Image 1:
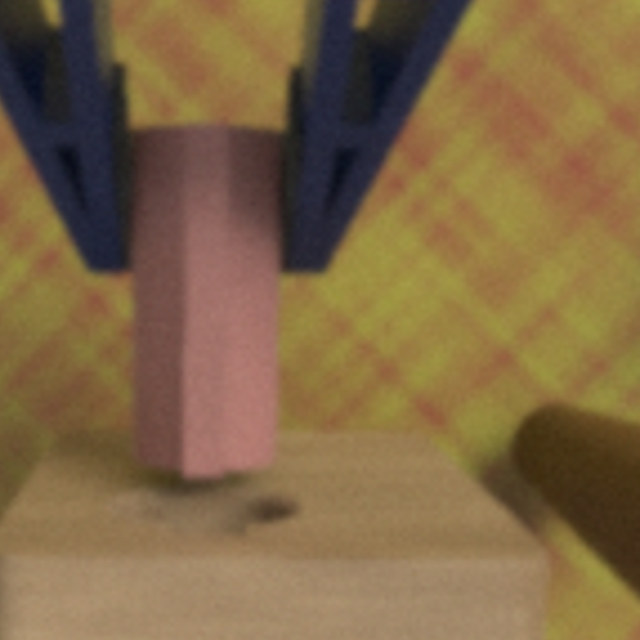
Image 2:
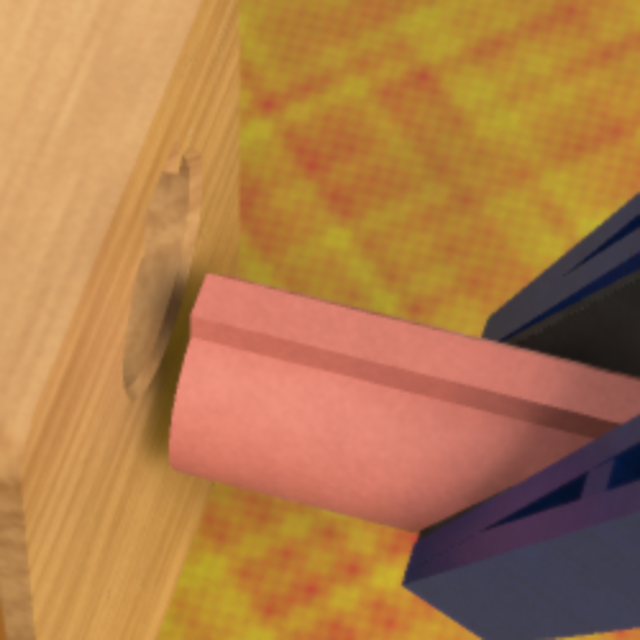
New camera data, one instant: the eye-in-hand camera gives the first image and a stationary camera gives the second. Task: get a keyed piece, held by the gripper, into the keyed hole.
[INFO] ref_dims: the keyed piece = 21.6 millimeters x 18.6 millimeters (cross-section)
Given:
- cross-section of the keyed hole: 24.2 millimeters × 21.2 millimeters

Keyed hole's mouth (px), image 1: (203, 505)
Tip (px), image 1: (203, 457)
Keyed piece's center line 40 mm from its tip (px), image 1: (207, 142)
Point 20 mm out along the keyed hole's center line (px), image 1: (205, 337)
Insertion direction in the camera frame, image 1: [-0.01, 0.99, 0.12]
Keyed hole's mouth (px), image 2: (163, 274)
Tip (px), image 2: (200, 372)
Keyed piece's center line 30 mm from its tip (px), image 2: (517, 453)
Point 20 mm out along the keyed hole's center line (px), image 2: (381, 328)
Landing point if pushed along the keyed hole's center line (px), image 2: (166, 364)
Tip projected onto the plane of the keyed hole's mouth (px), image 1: (203, 481)
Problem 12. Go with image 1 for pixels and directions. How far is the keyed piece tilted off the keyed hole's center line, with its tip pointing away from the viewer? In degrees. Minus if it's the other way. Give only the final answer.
0
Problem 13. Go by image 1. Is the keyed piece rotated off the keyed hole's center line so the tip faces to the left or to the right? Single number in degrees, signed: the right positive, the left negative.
0
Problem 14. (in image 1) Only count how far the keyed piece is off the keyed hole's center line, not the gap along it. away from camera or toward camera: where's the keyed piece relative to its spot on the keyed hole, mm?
away from camera, 14 mm
